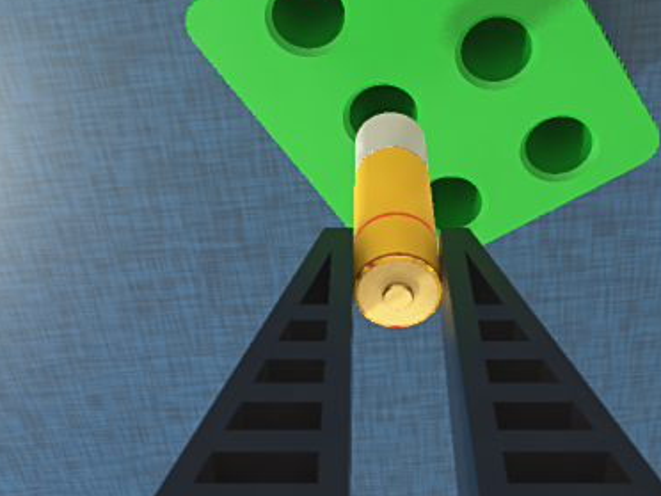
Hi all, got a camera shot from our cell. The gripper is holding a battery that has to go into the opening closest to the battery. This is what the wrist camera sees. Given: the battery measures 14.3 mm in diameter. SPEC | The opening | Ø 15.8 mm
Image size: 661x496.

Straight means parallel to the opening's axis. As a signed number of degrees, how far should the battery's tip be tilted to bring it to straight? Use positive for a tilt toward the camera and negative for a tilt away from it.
+2.4°

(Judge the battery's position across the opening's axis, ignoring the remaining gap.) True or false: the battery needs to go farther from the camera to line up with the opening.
True

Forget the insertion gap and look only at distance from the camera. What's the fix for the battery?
Move it away from the camera.

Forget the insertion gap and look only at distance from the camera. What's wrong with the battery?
Too close to the camera.

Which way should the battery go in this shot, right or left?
It should go left.

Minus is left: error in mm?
1.2 mm

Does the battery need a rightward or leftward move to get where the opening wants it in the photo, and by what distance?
Leftward, 1.2 mm
